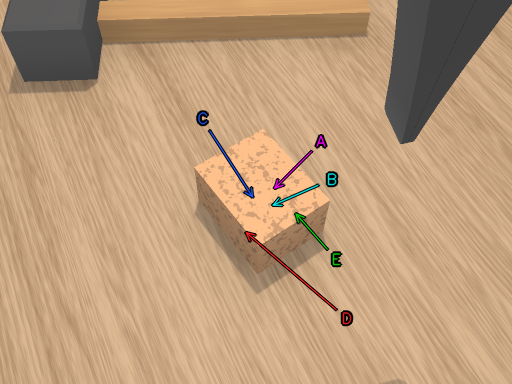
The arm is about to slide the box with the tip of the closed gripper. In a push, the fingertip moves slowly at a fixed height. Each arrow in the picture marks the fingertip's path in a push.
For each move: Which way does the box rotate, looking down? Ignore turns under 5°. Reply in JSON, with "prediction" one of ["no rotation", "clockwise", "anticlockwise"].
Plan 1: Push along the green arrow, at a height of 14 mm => {"prediction": "anticlockwise"}
